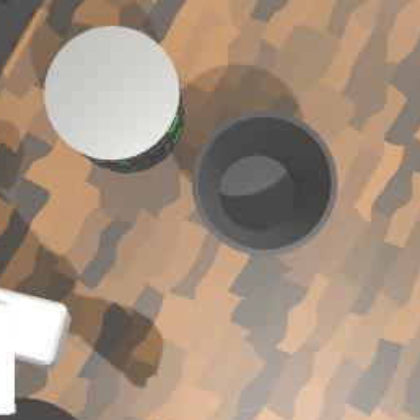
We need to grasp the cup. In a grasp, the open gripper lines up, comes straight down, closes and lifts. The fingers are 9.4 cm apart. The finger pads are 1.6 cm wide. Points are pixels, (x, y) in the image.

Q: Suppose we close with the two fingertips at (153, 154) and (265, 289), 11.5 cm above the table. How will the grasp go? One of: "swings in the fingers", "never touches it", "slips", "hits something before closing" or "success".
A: never touches it
